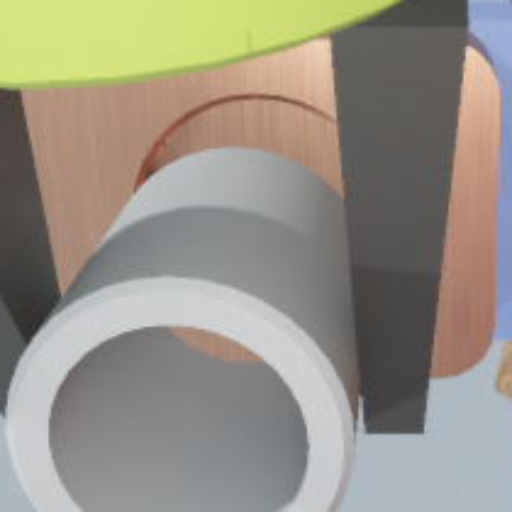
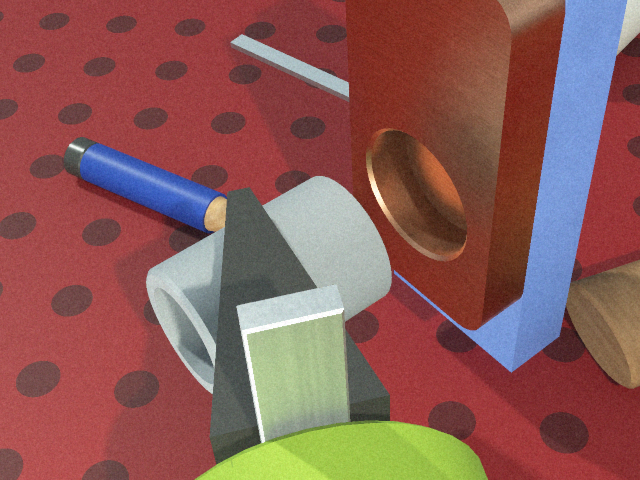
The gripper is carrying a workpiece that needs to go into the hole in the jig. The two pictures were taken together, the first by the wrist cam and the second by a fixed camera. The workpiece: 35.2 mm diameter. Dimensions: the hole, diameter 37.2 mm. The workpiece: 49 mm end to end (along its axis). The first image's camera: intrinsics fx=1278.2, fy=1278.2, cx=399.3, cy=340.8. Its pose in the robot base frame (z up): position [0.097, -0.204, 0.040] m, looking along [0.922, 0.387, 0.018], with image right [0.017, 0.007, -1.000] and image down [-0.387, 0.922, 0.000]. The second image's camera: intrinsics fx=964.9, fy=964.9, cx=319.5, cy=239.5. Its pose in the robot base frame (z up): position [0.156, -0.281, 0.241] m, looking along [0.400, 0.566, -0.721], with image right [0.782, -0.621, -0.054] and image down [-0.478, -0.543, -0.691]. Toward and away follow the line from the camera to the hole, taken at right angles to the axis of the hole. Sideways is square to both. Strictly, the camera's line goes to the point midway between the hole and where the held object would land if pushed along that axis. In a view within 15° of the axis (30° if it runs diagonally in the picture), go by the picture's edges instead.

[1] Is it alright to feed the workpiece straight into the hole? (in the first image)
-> Yes. It's lined up and straight, so slide it straight in.

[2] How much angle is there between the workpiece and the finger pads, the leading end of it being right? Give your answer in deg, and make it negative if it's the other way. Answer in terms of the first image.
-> 0

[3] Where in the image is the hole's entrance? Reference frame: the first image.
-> (261, 222)

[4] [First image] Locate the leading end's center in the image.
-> (241, 274)

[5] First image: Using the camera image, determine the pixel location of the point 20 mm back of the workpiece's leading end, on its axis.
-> (219, 332)

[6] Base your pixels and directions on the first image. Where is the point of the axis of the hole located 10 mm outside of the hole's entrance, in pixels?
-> (253, 243)

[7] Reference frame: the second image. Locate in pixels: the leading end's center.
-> (346, 237)

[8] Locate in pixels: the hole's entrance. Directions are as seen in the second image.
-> (414, 196)

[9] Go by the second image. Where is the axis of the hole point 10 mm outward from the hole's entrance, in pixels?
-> (385, 213)

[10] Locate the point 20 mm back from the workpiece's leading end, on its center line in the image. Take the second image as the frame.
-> (283, 276)

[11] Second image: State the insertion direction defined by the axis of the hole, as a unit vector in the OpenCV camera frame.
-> [0.78, -0.48, 0.40]

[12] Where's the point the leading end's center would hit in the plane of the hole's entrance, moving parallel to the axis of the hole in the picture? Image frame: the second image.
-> (414, 196)

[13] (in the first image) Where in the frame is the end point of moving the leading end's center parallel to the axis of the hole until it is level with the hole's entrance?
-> (261, 222)

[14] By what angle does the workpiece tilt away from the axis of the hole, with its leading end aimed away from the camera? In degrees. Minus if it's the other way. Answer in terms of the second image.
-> -1
